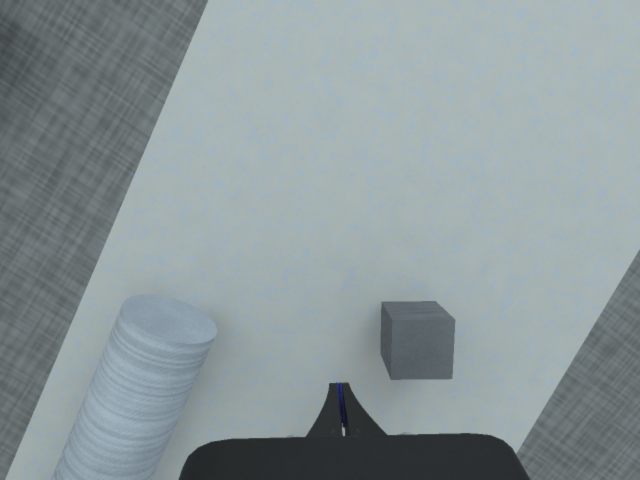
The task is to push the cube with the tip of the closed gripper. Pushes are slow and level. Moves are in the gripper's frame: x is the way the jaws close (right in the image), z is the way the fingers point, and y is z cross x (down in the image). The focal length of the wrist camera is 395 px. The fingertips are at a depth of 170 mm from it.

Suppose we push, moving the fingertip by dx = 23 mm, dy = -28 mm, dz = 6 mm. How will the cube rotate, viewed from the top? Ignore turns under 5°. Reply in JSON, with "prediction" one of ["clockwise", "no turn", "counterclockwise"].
{"prediction": "clockwise"}
